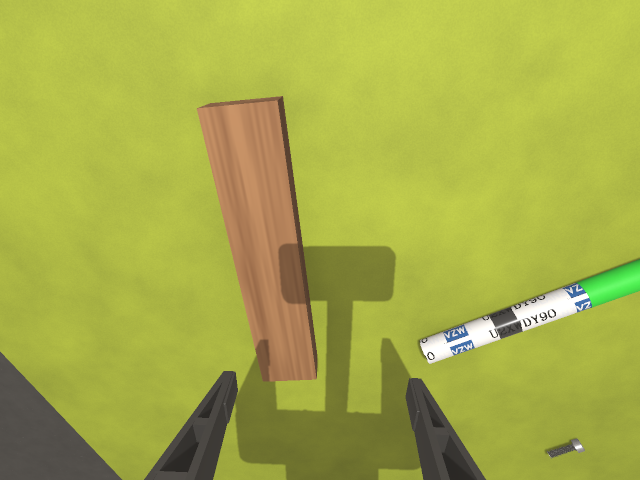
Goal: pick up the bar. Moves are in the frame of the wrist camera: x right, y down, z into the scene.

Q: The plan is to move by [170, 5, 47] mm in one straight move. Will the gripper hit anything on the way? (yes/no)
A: no
